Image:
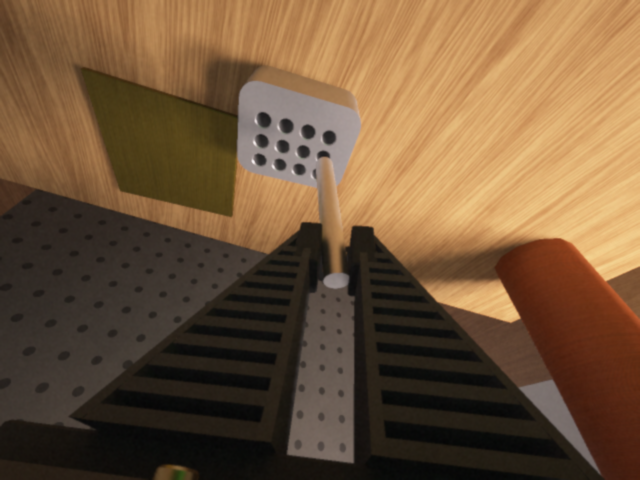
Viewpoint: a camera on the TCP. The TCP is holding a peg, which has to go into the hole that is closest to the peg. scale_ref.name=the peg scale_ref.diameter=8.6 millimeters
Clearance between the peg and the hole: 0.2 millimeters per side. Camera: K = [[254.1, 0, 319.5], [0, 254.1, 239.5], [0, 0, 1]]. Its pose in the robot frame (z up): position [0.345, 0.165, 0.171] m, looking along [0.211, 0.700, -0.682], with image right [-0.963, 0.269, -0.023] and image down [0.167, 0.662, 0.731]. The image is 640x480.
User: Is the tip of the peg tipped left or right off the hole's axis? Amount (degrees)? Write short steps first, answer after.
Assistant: Tip at [324, 164]
50 mm back along its center line: [331, 235]
If it were straight, that would be at [322, 235]
The difference has a component of 9.4 px right
At about 2.69 px/mm, that's 9.4 / 2.69 = 3.5 mm
Its rear end leans asin(3.5 / 50) = 4° that way, so its tip points left
=> 4° left
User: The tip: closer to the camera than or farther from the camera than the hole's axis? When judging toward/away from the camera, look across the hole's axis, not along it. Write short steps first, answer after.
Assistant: Tip at [324, 164], hole at [328, 138]
Gap along the axis ≈ 37.3 mm
Pushed straight in, it lands at [324, 132]
Its miss has a component of 5.7 px closer to the camera
Scale that way ≈ 1.61 px/mm
Offset = 5.7 / 1.61 = 3.5 mm
=> closer
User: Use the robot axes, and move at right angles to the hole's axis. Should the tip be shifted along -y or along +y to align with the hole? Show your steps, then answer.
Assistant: Move right ≈ 2.5 mm, along [-0.97, 0.26, 0.00]
Move farther from the camera ≈ 3.6 mm, along [0.26, 0.97, 0.00]
y: 2.5 × 0.26 + 3.6 × 0.97 = 4.1 mm
=> +y
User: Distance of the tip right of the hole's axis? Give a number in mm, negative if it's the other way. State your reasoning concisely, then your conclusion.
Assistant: Tip at [324, 164], hole at [328, 138]
Gap along the axis ≈ 37.3 mm
Pushed straight in, it lands at [324, 132]
Its miss has a component of 4.1 px left
Scale that way ≈ 1.63 px/mm
Offset = 4.1 / 1.63 = 2.5 mm
=> -2.5
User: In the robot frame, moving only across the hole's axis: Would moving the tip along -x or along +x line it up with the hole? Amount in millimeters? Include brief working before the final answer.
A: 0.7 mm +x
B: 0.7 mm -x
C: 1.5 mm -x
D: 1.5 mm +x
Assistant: Move right ≈ 2.5 mm, along [-0.97, 0.26, 0.00]
Move farther from the camera ≈ 3.6 mm, along [0.26, 0.97, 0.00]
x: 2.5 × -0.97 + 3.6 × 0.26 = -1.5 mm
=> C
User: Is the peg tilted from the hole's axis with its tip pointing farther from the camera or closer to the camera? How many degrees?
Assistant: 0°
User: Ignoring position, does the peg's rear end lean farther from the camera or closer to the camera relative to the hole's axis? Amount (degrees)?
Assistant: 0°
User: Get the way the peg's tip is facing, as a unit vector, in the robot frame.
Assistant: [0.07, -0.01, -1.00]
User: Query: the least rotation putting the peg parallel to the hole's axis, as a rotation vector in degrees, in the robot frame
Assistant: [1, 4, 0]
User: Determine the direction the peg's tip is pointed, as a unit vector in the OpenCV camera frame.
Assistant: [-0.05, -0.73, 0.69]
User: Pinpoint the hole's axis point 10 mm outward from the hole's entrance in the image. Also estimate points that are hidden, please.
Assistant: [328, 145]
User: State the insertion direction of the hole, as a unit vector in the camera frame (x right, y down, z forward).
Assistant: [0.02, -0.73, 0.68]
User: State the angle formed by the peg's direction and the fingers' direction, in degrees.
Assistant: 10
